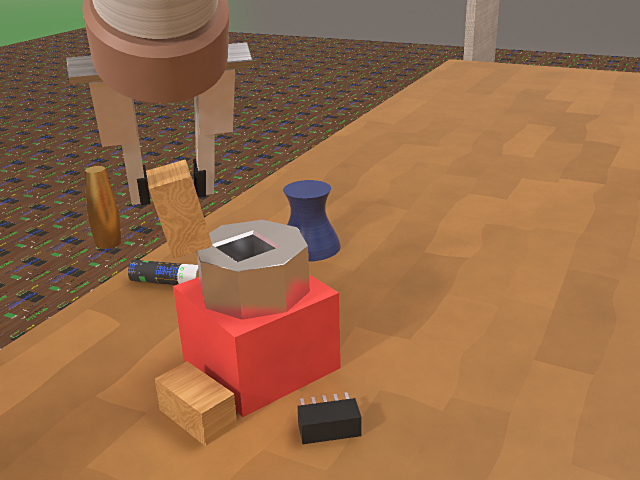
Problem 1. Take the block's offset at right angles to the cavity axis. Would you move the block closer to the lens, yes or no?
No
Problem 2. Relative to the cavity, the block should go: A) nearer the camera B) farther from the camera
B
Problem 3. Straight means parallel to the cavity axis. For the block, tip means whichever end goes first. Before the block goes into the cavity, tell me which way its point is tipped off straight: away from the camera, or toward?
Away
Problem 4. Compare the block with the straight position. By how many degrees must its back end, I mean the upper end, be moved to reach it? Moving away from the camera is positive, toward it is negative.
+5.5°
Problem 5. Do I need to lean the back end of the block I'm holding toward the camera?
No.
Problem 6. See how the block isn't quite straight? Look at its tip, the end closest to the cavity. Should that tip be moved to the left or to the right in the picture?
Left
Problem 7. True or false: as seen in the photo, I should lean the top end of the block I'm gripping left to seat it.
False
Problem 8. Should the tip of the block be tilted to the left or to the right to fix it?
The tip should be tilted to the left.
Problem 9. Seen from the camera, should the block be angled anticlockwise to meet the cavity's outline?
Yes
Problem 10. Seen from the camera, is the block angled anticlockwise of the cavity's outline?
No
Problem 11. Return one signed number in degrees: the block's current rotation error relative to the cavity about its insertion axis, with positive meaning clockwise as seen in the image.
21.1
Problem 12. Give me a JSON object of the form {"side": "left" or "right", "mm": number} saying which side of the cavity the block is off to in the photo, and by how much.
{"side": "left", "mm": 38.7}
